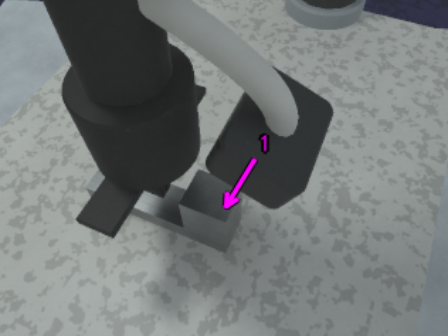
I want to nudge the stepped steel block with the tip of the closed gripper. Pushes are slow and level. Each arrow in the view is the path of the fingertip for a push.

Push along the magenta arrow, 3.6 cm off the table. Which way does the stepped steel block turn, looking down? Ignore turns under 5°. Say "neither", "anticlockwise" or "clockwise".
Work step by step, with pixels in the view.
The push goes from [254, 160] to [226, 206].
In the view, it goes mostly down.
The center of mass is at [180, 205]. Projected to the push's height, it's at [177, 193].
The push's line passes right of the center of mass.
Pushing down, right of the center of mass, turns it clockwise.
Answer: clockwise
